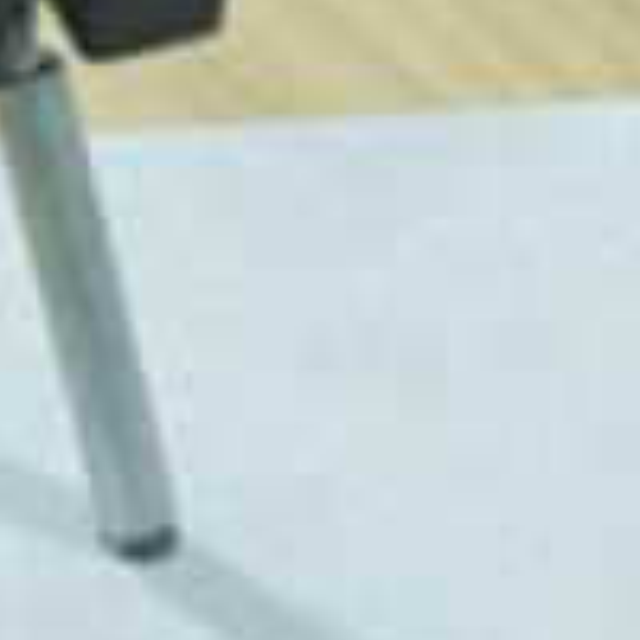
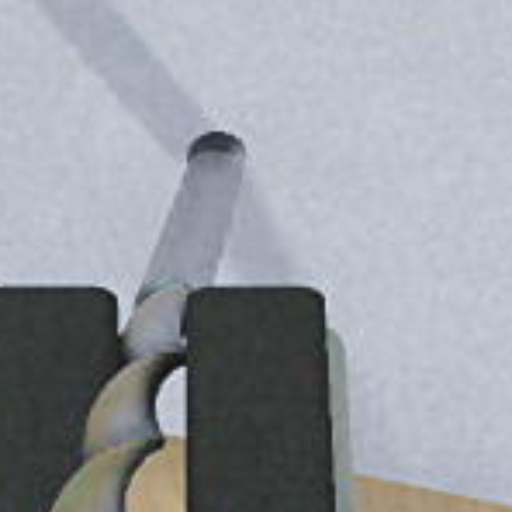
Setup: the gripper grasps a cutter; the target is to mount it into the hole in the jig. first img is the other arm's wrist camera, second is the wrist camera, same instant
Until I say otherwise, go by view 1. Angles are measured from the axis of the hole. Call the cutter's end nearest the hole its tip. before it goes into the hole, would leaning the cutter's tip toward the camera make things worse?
yes
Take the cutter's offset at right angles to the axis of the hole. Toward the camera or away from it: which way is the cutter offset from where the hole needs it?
Toward
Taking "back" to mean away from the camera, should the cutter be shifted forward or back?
back
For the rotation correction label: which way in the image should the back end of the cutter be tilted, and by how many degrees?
Right, 14.6°
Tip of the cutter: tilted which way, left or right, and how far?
14.6° to the right
